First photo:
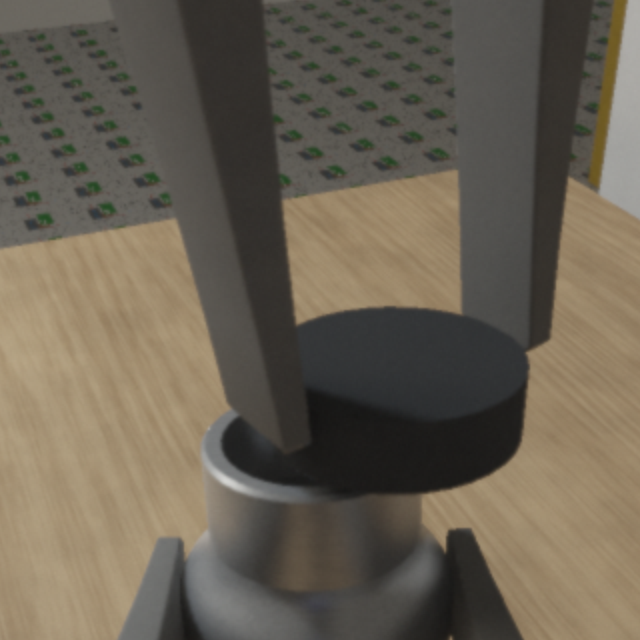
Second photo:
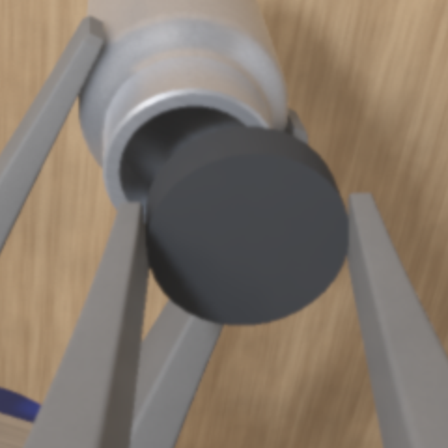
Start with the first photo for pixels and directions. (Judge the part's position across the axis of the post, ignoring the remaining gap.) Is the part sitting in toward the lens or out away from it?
in

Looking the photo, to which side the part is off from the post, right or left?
Right

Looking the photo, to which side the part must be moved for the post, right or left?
Left
